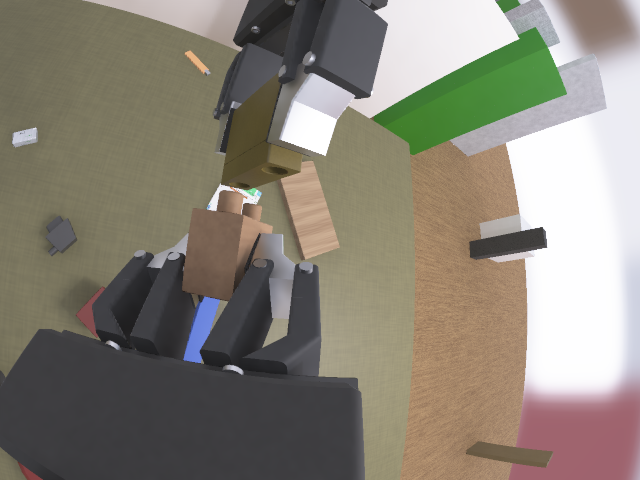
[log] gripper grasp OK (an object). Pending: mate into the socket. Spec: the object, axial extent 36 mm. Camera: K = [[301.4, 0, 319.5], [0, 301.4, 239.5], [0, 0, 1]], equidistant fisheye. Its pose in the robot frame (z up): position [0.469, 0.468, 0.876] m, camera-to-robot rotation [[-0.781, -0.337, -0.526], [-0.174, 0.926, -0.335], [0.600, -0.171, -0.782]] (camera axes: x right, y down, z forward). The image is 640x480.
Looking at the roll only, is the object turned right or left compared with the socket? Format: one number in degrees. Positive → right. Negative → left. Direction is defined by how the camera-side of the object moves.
-38.8
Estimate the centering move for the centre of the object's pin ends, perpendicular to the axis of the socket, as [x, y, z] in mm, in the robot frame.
[-2.9, -0.3, 2.3]
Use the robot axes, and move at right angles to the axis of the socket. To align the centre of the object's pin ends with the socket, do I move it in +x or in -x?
-x
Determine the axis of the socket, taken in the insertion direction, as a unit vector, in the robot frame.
[0.22, -0.96, 0.16]
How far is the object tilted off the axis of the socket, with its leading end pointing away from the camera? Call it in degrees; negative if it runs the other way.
-4.3
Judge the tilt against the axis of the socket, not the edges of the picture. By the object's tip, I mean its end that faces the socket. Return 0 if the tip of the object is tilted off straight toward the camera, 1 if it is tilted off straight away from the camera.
0
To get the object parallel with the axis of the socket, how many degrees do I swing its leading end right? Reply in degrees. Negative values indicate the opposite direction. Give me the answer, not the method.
-2.6
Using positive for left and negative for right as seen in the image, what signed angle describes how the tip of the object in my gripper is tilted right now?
-2.6°
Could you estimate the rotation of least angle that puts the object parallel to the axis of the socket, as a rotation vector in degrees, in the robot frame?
[5, 1, 1]
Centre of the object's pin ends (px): (243, 199)
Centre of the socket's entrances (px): (255, 178)
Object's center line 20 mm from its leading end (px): (236, 247)
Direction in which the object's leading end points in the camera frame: [0.15, -0.99, 0.02]
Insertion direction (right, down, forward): [0.09, -0.99, 0.08]
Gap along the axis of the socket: 8.9 mm
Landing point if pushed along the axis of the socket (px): (246, 178)
